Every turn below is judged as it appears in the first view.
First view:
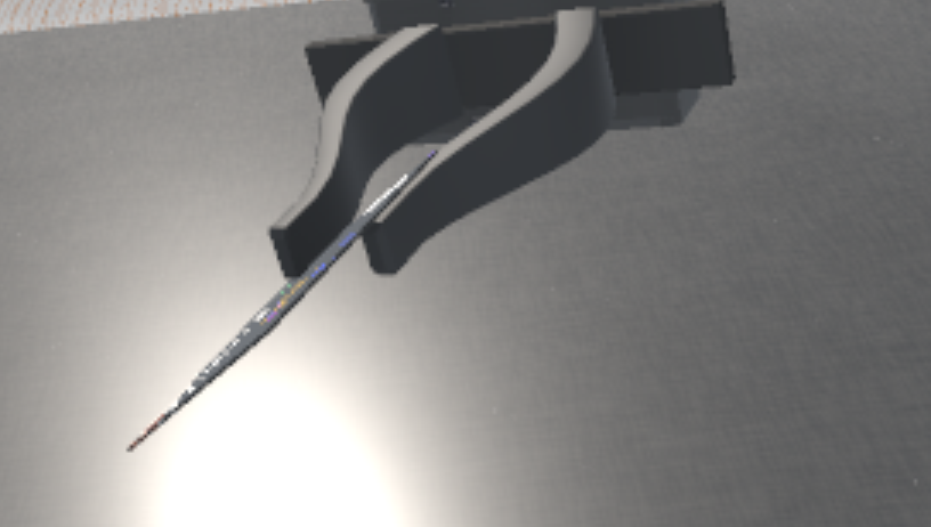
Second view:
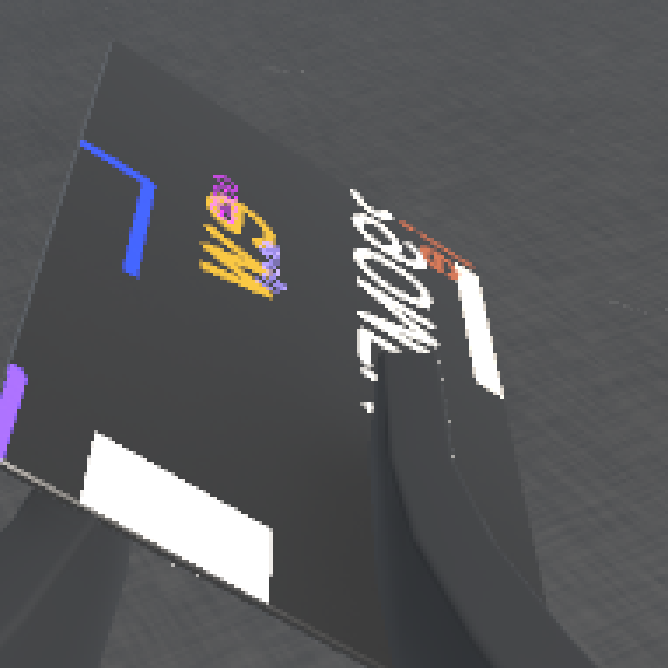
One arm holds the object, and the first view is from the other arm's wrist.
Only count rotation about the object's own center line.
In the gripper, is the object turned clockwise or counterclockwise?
Counterclockwise
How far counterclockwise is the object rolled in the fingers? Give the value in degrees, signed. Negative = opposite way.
31
